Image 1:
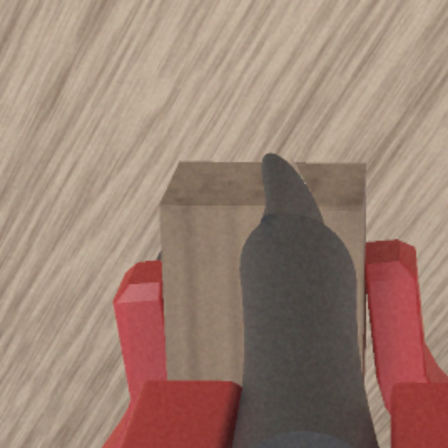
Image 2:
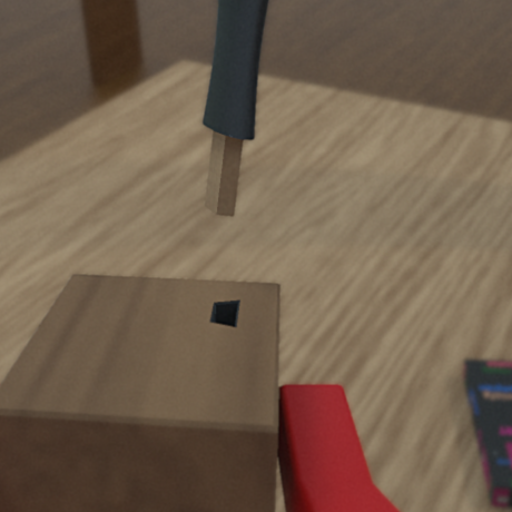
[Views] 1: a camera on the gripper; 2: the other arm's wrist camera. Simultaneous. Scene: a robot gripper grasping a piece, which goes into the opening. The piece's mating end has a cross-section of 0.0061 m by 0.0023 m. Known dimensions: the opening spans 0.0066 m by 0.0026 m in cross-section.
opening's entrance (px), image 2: (225, 312)
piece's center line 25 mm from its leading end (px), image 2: (239, 25)
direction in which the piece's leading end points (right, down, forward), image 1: [-0.10, -0.18, 0.98]
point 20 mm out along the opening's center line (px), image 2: (226, 146)
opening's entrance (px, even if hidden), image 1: (316, 273)
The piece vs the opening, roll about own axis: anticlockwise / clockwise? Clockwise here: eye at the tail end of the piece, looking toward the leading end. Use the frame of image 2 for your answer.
anticlockwise
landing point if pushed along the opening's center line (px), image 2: (217, 257)
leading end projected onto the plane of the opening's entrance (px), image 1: (297, 158)
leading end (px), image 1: (293, 178)
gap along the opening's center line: 6.7 mm
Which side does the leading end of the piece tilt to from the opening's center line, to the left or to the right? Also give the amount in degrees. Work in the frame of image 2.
left, 6.0°
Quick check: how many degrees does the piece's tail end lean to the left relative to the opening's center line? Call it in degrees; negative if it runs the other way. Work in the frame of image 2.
-6.0
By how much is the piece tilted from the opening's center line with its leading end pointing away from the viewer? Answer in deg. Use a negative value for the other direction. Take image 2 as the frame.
-4.6
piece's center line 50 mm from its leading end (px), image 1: (302, 354)
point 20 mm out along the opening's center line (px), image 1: (305, 351)
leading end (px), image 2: (217, 211)
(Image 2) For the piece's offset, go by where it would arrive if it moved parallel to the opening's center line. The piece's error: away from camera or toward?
Away from the camera.
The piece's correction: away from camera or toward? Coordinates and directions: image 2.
Toward the camera.
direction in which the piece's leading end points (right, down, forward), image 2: [-0.11, 0.98, 0.15]
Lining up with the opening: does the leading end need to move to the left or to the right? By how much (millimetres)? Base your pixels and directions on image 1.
right, 5.0 mm
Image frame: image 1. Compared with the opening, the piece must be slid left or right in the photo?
Right
